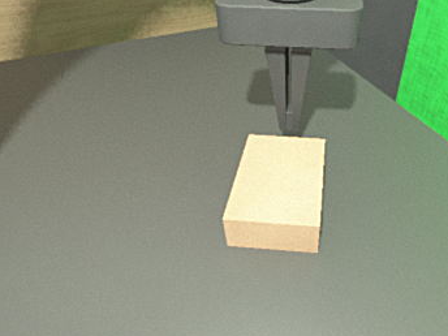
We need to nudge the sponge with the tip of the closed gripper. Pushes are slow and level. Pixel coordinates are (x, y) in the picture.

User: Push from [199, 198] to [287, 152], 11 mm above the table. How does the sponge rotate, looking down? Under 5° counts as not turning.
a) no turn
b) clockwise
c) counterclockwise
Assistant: b
